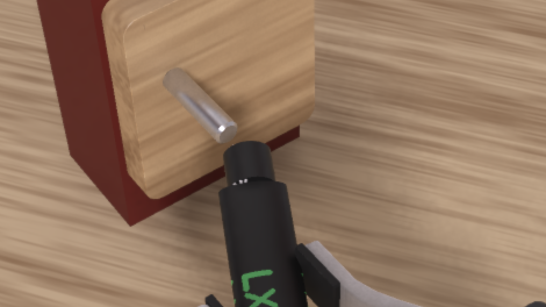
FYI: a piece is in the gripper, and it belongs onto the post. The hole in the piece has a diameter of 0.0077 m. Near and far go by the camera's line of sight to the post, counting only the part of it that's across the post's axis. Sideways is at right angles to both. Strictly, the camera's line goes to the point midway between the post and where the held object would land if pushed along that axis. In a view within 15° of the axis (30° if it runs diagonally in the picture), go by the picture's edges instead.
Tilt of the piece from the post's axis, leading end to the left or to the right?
right
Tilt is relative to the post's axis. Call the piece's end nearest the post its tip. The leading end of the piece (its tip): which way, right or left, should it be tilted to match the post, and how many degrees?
Left, 29.1°
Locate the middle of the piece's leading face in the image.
(246, 153)
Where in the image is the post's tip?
(228, 134)
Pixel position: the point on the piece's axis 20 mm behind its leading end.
(256, 215)
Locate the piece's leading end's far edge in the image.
(256, 164)
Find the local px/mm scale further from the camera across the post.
2.1
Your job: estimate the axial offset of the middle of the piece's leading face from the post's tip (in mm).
9
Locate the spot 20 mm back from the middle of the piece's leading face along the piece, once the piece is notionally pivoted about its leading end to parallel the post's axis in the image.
(288, 196)
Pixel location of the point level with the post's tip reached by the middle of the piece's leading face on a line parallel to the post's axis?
(227, 134)
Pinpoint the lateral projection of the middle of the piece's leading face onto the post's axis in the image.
(246, 153)
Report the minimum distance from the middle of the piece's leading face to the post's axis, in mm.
0
